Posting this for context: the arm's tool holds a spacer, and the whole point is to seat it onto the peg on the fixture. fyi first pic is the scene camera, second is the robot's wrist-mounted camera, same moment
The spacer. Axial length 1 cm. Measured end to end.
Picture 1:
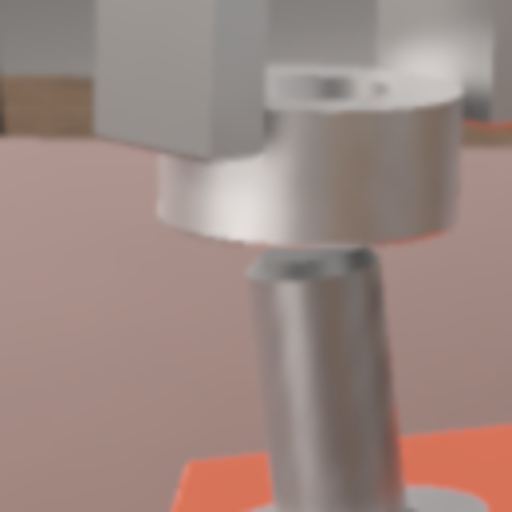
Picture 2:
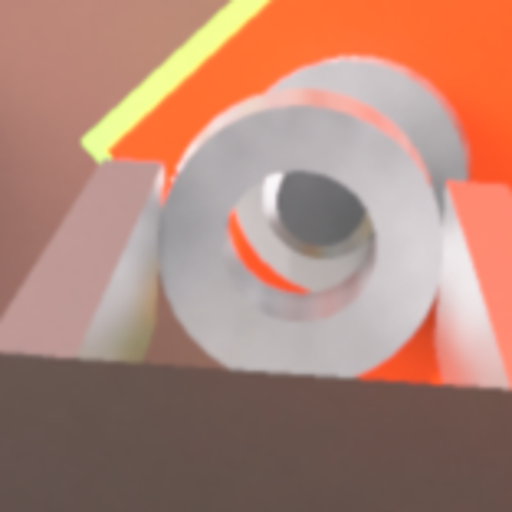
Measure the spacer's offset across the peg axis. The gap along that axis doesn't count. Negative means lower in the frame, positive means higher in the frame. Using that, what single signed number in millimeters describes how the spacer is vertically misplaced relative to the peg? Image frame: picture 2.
-1 mm
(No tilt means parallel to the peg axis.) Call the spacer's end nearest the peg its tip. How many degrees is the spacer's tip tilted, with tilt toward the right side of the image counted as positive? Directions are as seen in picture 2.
-6.2°
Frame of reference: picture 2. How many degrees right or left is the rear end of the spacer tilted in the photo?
6.2° right.
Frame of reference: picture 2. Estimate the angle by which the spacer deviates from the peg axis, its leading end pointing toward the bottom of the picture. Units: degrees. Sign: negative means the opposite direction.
-5.0
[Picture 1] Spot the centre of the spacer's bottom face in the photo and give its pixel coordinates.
x=309, y=220
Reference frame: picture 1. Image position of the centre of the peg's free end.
x=311, y=249
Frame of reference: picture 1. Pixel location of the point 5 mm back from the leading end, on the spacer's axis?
x=311, y=151
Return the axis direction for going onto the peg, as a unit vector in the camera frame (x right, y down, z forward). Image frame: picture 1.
[0.09, 0.99, 0.14]
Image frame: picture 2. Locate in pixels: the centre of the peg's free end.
x=321, y=200
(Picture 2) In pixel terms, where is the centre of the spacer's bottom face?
x=301, y=221
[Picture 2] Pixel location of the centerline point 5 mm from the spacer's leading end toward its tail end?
x=300, y=234
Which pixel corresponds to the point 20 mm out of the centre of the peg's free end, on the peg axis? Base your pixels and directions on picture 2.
x=289, y=228
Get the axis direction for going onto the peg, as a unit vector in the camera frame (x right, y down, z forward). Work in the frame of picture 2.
[0.15, -0.01, 0.99]
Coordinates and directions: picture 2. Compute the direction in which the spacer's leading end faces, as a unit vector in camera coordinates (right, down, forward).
[0.04, -0.09, 0.99]
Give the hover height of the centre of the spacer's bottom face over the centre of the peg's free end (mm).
3
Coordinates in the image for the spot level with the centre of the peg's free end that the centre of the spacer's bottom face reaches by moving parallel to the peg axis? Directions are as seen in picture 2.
x=305, y=218
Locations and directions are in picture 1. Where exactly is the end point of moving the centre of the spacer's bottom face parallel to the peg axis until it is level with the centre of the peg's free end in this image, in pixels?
x=313, y=255
